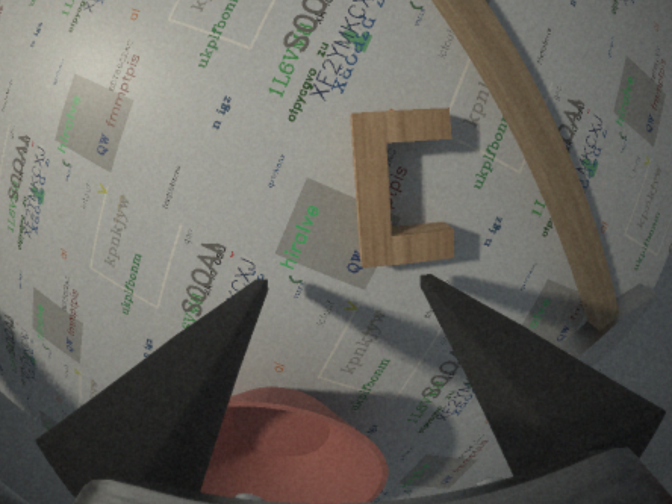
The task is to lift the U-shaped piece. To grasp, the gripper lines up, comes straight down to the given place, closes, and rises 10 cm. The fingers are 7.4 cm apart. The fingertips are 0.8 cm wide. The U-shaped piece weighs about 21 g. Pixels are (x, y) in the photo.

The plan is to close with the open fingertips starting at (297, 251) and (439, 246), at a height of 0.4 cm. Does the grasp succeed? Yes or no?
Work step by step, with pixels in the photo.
Way in: a finger hits the U-shaped piece at (453, 248).
Answer: No
